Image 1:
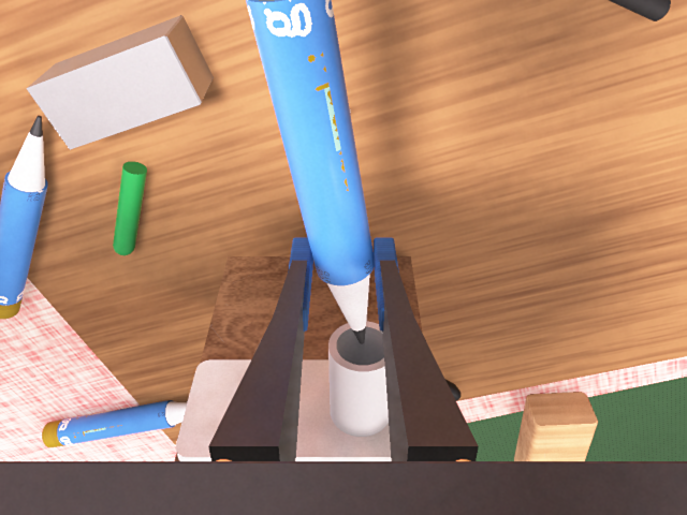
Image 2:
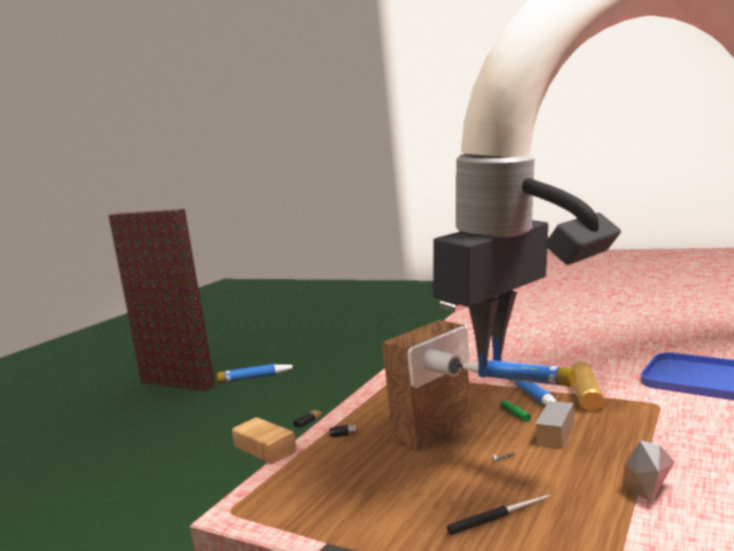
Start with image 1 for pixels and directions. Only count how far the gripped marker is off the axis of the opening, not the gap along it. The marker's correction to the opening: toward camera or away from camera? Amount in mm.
Away from camera, 0.9 mm.
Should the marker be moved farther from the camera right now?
Yes
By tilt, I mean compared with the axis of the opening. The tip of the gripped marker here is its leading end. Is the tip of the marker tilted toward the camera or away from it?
away
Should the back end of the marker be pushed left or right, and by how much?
Right, 9°
